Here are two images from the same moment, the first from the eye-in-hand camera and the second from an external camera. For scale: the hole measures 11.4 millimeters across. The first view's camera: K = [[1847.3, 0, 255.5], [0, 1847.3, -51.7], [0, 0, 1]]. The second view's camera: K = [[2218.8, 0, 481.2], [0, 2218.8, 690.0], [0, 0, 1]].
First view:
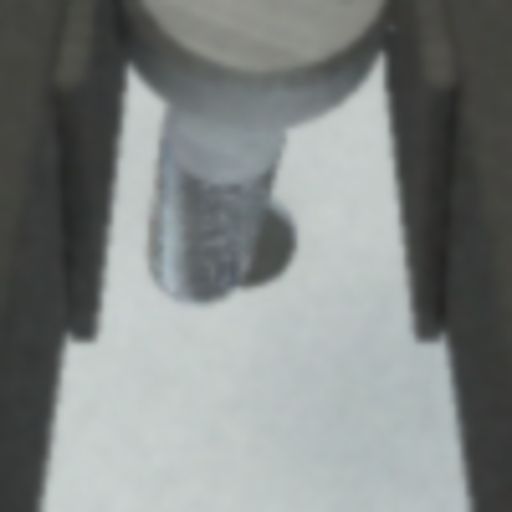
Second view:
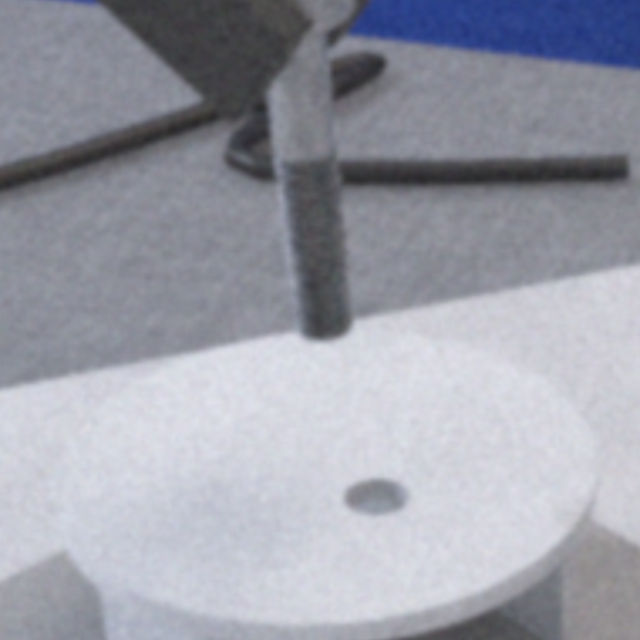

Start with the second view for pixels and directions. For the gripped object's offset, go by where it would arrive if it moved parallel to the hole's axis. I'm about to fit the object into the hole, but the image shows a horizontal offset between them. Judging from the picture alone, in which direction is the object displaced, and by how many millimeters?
Left, 6.8 mm.

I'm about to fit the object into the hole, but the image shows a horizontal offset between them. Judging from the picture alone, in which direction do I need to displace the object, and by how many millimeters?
Right, 6.8 mm.

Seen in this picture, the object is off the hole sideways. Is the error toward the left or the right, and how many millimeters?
Toward the left, 6.8 mm

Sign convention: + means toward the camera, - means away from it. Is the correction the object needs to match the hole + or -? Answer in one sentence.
The correction is +.

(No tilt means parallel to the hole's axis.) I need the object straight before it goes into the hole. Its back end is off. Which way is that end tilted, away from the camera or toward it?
Toward the camera.

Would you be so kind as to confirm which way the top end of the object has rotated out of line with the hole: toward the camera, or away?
Toward

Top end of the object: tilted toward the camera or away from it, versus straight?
Toward
